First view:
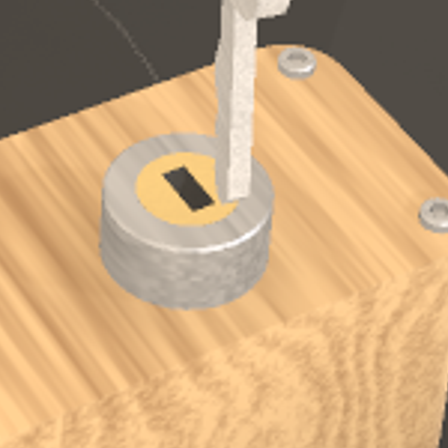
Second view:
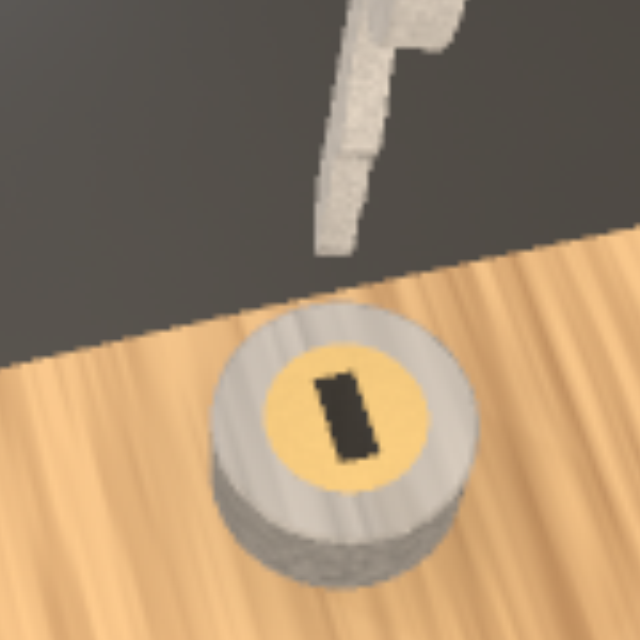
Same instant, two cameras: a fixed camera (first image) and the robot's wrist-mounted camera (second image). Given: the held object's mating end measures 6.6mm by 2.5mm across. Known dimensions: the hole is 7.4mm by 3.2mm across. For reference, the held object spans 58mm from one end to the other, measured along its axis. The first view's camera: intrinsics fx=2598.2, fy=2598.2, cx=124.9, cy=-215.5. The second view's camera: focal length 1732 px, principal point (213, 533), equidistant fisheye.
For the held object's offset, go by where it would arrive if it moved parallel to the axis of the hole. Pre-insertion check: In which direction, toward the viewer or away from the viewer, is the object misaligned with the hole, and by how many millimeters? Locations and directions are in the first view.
Toward the viewer, 9.3 mm
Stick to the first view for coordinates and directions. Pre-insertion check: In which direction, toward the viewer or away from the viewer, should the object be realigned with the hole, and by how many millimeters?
Away from the viewer, 9.3 mm
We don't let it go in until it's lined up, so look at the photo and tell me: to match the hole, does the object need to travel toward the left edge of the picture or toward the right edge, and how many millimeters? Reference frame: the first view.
Toward the left edge, 4.9 mm
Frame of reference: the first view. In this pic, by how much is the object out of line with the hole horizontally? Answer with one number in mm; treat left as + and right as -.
-4.9 mm
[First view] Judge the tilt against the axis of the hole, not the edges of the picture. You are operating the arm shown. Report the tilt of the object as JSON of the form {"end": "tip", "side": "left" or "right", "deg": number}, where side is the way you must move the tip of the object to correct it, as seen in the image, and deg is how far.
{"end": "tip", "side": "left", "deg": 2}
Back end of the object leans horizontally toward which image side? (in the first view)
Left
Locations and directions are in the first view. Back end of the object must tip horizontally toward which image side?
Right
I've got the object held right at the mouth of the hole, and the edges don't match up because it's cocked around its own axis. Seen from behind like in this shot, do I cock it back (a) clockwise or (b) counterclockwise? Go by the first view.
b
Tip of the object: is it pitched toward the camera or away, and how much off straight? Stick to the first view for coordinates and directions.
Away, 2°
